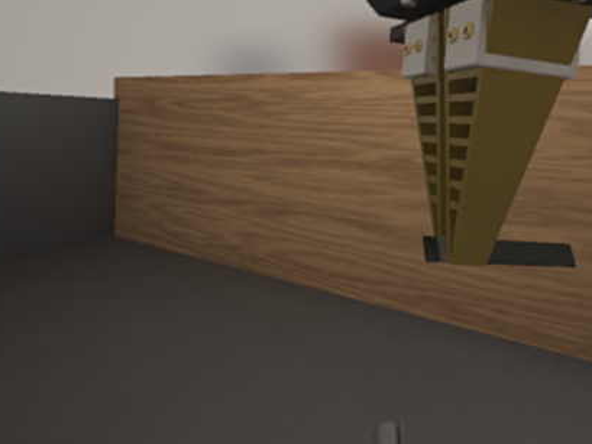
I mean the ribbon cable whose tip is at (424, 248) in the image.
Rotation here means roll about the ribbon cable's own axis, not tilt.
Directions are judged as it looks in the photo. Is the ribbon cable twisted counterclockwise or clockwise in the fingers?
Counterclockwise
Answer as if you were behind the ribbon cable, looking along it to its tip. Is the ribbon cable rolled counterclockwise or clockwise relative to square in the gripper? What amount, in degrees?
Clockwise, 32°
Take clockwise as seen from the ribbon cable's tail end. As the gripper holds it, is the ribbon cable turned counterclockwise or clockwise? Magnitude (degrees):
Clockwise, 32°
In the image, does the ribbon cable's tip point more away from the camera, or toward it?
Toward
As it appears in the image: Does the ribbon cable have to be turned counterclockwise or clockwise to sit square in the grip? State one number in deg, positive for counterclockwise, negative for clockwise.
-32
